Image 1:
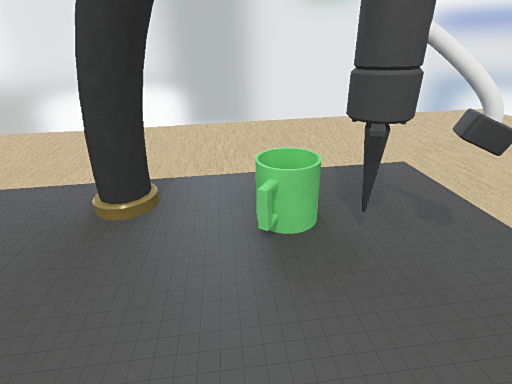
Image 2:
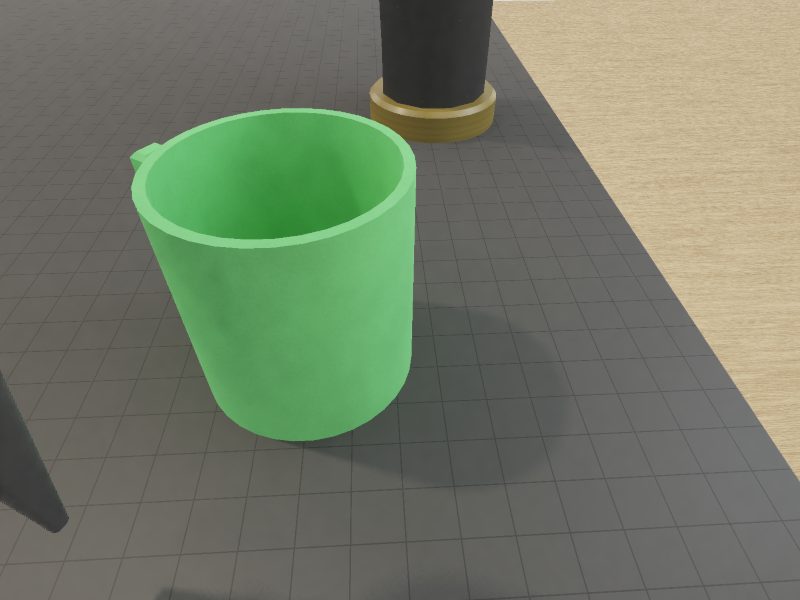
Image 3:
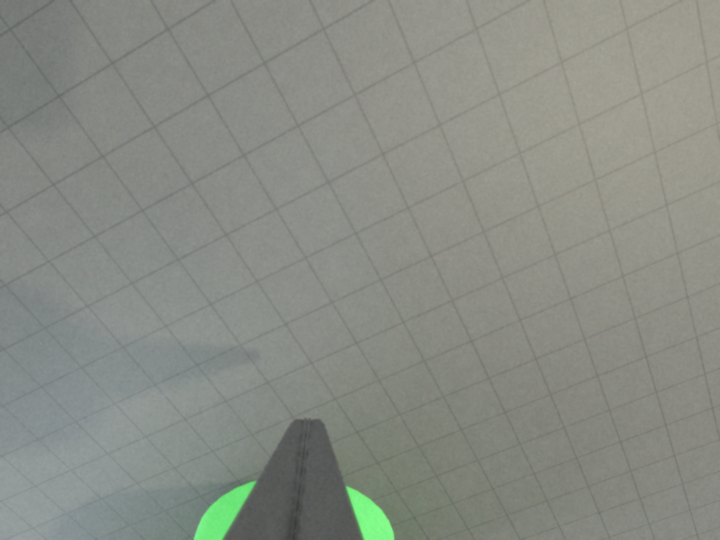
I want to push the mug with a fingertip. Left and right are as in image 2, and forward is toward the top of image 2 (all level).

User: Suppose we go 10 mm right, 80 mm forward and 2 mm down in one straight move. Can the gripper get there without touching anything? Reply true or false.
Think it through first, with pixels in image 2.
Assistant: Path of the gripper's tip: [53, 521] to [192, 302]
Height above the table: 33 mm to 31 mm
After 53 mm, a finger hits the mug at [153, 222].
Answer: false
